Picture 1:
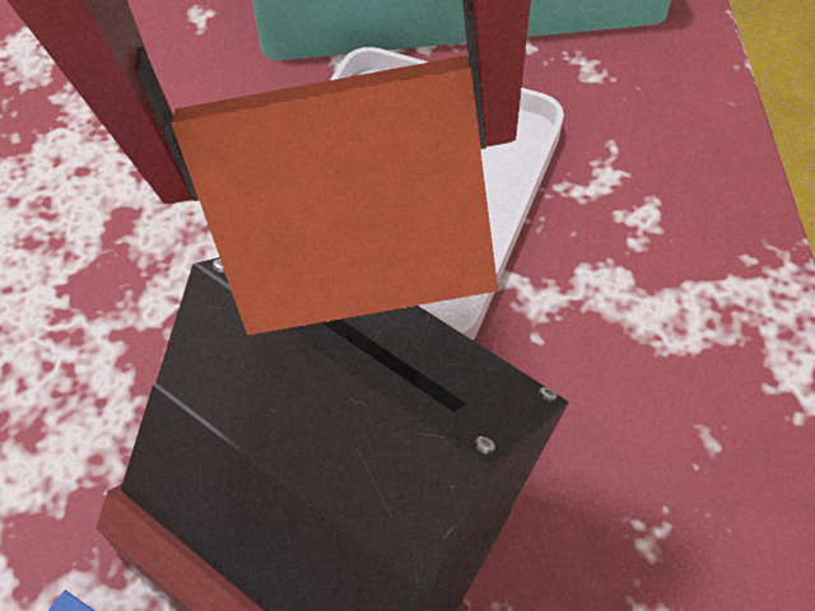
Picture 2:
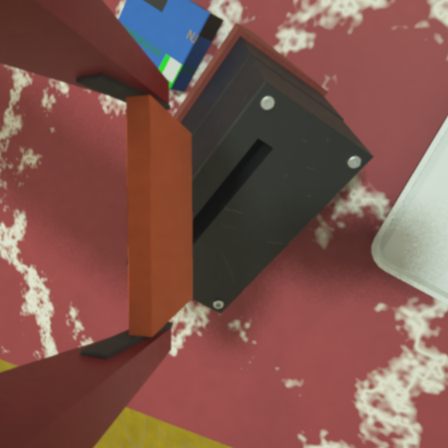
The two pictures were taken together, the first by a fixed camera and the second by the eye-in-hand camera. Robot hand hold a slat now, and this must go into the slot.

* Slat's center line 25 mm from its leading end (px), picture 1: [351, 222]
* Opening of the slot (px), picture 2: [216, 203]
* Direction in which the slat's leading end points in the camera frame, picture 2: [0.26, -0.02, 0.96]
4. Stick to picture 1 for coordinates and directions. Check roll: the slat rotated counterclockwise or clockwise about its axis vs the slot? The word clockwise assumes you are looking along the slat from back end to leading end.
Counterclockwise
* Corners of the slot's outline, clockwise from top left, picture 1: [268, 287], [284, 281], [466, 403], [453, 412]
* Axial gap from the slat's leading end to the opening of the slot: 1.8 cm
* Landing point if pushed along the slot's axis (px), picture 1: [347, 364]
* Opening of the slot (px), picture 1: [364, 343]
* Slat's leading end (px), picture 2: [184, 216]
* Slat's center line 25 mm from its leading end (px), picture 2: [168, 216]
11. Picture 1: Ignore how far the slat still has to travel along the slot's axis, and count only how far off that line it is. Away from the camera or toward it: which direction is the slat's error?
Toward the camera.
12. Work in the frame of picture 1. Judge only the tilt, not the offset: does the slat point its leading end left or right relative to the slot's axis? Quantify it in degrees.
Right, 27°
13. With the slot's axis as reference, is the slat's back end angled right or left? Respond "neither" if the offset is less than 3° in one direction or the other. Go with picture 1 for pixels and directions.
Left
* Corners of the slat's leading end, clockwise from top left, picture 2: [174, 134], [191, 133], [193, 297], [176, 297]
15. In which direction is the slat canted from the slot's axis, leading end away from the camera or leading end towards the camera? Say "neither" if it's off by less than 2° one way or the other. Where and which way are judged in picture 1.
Away
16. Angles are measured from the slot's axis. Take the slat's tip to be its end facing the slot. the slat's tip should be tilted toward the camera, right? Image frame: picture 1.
yes
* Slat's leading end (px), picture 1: [371, 305]
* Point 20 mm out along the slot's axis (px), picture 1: [390, 280]
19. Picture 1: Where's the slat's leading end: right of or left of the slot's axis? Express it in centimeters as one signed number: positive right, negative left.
-0.2
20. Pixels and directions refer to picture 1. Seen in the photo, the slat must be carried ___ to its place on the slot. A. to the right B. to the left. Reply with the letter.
A
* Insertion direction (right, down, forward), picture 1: [-0.36, 0.83, 0.42]
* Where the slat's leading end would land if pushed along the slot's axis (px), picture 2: [183, 193]
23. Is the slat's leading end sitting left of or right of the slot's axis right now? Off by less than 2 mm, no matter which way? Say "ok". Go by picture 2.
Left
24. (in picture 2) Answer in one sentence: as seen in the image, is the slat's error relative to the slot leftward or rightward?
Its error is leftward.
